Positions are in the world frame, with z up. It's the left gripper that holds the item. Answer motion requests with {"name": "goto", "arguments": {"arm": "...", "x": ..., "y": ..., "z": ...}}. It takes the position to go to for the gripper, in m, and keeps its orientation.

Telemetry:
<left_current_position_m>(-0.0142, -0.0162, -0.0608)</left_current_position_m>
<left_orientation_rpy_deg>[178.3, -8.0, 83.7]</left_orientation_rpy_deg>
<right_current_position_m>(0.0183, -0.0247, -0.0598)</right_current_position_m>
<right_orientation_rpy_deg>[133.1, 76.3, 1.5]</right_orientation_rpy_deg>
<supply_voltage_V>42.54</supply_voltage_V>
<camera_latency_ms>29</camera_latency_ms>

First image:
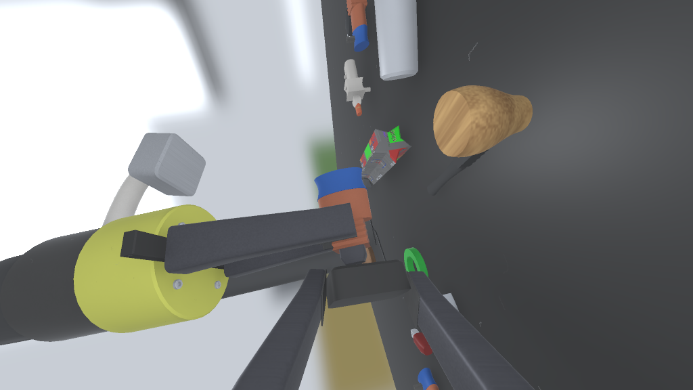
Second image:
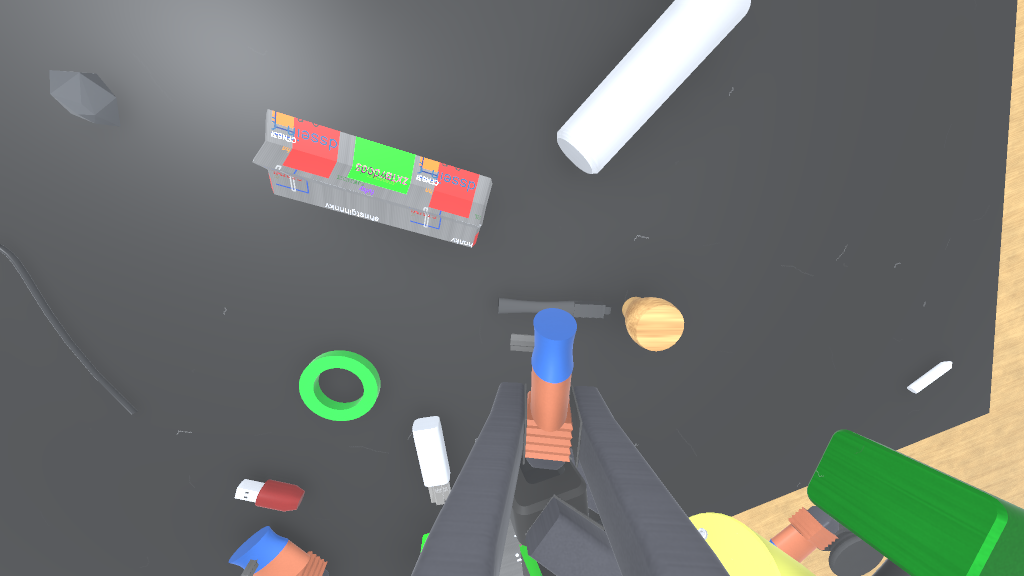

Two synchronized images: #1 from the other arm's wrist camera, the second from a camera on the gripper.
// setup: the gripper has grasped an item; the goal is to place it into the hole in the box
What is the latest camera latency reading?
29 ms
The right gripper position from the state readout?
(0.0183, -0.0247, -0.0598)
